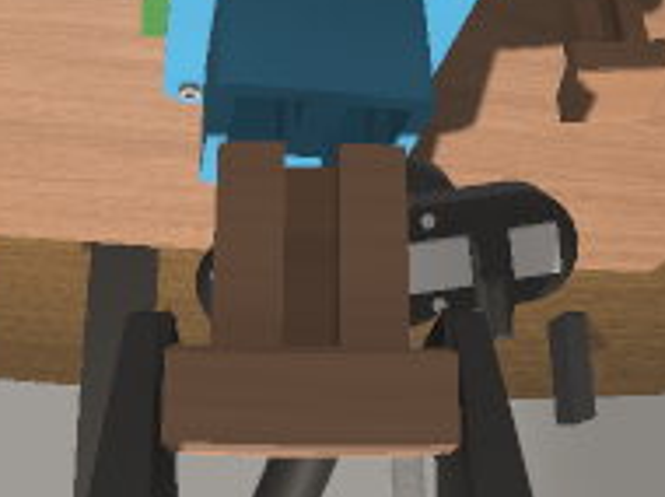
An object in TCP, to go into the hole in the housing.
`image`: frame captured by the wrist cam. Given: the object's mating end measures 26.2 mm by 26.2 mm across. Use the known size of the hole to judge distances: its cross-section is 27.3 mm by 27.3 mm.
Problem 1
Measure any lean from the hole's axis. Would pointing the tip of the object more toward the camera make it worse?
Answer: Yes

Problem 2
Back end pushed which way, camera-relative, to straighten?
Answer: Toward the camera.

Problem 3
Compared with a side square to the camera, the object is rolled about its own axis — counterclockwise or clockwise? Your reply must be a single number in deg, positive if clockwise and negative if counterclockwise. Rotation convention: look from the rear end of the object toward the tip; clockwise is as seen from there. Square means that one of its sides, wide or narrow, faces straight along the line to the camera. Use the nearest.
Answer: 3

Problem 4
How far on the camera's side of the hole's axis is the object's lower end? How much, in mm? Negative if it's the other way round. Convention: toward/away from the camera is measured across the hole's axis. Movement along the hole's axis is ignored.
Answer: 5

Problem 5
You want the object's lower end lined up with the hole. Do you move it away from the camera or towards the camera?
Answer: away

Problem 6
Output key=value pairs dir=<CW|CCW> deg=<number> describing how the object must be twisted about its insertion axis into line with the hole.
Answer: dir=CW deg=8

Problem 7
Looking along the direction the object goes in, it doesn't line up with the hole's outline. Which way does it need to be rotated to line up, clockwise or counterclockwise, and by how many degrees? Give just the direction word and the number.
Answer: clockwise 8
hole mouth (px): (309, 145)
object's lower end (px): (307, 174)
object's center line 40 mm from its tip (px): (304, 438)
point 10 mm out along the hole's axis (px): (310, 201)
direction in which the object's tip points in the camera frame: [0.02, -0.94, 0.33]
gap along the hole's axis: 8 mm
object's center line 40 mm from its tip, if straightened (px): (310, 435)
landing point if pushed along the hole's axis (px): (306, 129)
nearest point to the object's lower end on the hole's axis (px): (310, 188)
